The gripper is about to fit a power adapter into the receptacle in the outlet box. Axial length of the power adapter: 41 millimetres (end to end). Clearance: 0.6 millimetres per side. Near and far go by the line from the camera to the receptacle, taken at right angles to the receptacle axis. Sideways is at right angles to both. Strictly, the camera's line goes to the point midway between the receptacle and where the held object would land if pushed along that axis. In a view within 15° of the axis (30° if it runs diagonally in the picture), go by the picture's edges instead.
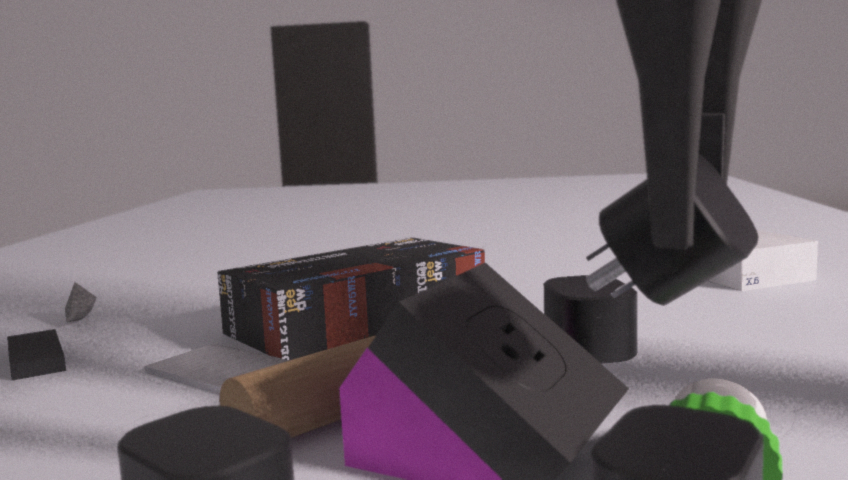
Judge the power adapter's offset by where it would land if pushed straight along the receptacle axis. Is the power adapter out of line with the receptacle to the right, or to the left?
right
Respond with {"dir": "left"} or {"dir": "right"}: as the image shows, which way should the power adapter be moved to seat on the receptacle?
{"dir": "left"}
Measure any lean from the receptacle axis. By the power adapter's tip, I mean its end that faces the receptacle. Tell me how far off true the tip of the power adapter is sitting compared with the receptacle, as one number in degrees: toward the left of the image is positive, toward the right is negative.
17°
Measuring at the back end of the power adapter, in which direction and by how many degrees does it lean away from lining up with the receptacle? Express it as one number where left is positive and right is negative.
-17°
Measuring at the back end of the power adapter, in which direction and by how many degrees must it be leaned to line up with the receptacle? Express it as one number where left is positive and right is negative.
+17°
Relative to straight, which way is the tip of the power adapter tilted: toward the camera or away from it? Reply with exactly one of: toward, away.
away
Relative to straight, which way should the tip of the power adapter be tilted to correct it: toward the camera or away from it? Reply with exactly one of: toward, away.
toward
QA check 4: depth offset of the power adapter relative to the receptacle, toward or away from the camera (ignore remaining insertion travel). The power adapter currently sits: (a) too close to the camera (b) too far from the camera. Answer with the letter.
a
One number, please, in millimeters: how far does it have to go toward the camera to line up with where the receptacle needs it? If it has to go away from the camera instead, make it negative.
-5.9 mm
